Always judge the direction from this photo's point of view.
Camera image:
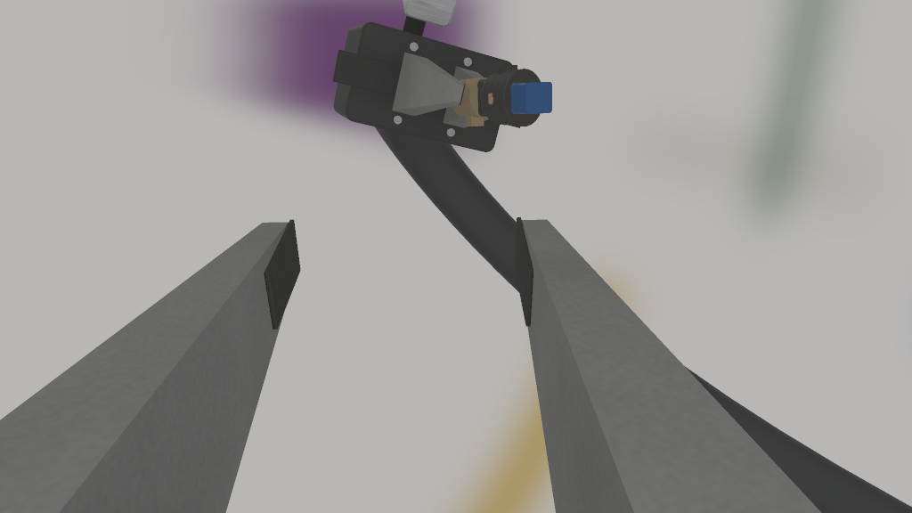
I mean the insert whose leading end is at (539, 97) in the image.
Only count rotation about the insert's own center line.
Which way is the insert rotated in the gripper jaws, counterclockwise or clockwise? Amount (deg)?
counterclockwise, 16°

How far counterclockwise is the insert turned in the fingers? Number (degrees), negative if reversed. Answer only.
16
